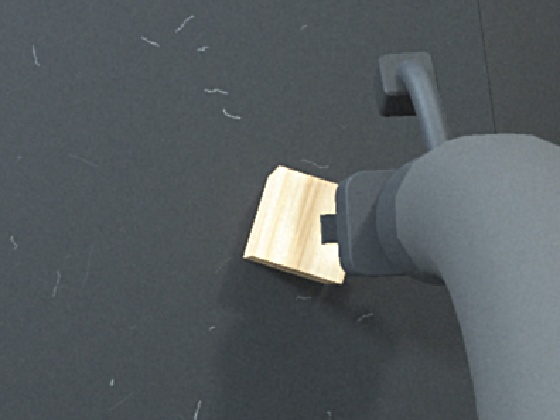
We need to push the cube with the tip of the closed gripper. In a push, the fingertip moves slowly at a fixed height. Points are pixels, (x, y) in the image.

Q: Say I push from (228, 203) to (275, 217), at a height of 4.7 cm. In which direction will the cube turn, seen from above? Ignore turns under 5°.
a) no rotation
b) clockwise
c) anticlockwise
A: a
